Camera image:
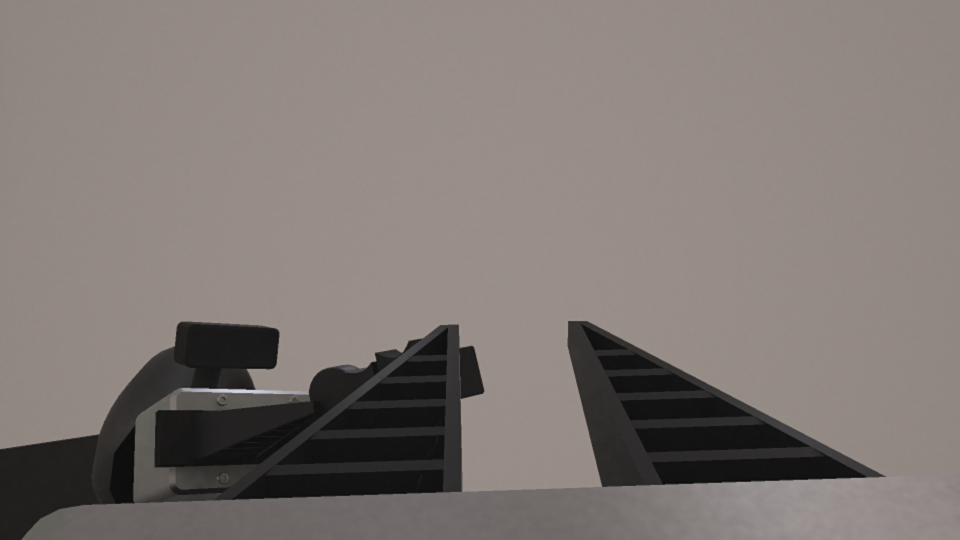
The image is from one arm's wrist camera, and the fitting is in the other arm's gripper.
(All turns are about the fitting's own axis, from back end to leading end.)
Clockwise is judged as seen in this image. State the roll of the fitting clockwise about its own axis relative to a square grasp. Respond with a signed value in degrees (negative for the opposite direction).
-12
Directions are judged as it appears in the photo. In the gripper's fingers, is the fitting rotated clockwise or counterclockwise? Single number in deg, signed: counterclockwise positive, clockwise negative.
12
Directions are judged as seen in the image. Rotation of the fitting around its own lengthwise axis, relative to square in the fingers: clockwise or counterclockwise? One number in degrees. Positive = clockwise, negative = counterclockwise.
-12
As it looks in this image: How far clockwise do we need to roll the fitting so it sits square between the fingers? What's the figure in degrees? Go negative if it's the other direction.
12
